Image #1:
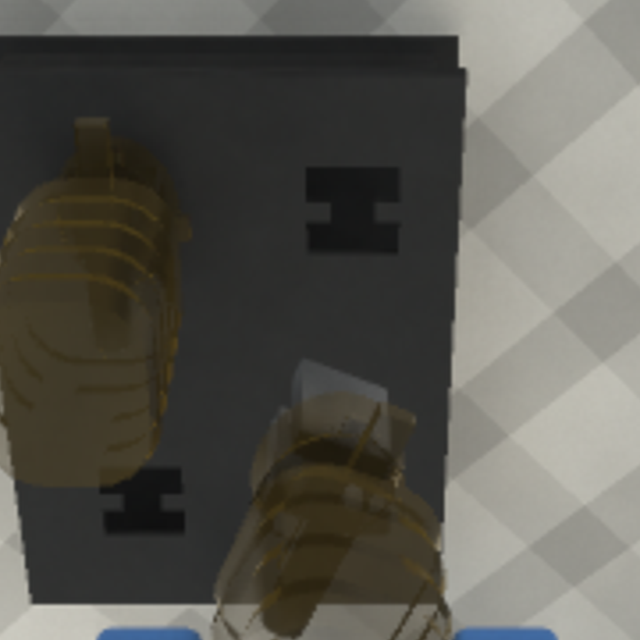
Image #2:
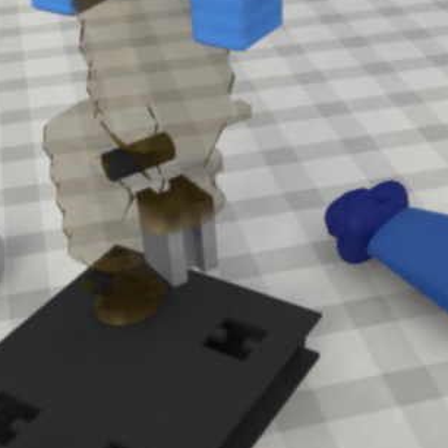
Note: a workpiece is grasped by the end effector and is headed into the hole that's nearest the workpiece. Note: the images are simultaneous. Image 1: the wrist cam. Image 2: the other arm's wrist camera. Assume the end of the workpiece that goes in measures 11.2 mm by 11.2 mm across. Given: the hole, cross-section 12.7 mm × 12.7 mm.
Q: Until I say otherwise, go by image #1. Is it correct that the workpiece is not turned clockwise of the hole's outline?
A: No

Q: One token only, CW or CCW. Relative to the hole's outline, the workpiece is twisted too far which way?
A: CW

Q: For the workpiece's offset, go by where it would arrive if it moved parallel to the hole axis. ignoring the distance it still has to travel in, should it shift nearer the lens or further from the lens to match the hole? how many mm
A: nearer the lens, 13.4 mm

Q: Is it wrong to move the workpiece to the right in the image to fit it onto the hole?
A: No
